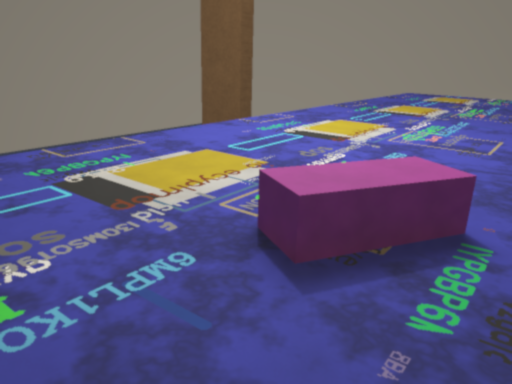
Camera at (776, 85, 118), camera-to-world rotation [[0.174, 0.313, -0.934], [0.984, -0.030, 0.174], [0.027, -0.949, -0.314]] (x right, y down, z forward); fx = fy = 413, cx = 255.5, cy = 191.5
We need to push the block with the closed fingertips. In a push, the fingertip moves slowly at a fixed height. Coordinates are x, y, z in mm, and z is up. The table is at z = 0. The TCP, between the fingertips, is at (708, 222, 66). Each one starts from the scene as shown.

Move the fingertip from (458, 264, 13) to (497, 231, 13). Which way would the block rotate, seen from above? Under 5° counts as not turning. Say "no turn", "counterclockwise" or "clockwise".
clockwise

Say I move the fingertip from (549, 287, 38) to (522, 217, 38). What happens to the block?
It slides, and turns counterclockwise by about 20° (seen from above).

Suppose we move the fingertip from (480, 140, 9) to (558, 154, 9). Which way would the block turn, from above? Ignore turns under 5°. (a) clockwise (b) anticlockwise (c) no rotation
b

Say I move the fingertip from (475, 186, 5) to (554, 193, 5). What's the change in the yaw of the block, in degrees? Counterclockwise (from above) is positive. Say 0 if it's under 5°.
52

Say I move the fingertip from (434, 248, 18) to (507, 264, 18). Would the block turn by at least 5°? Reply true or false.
true
